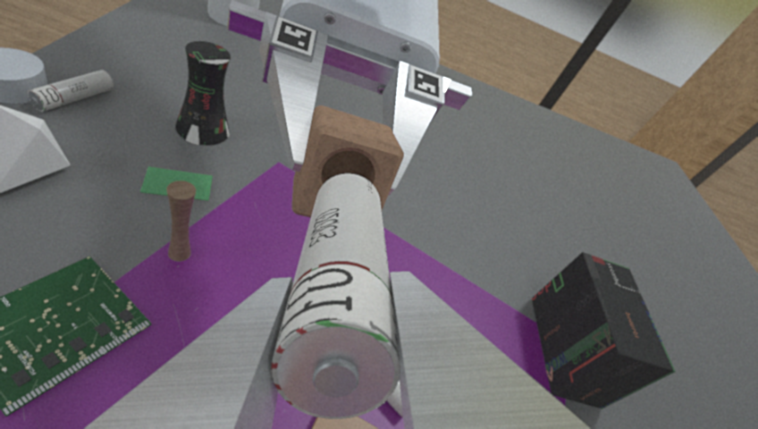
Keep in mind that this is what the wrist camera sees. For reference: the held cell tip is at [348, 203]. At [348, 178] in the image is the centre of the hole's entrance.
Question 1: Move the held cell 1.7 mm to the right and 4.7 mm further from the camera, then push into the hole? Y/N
No. Tilt the held cell's tail end 5.1° to the right and 8.1° further from the camera, pivoting on its tip. Then make that move, and slide it straight in.
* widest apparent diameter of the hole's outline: 55 px
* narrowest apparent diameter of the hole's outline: 49 px
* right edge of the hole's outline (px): [375, 173]
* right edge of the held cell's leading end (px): [379, 199]
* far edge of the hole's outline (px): [353, 201]
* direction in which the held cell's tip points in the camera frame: [-0.04, -0.39, 0.92]
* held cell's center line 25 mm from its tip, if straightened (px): [357, 255]
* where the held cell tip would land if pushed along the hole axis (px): [341, 166]
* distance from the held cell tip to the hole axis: 5.0 mm
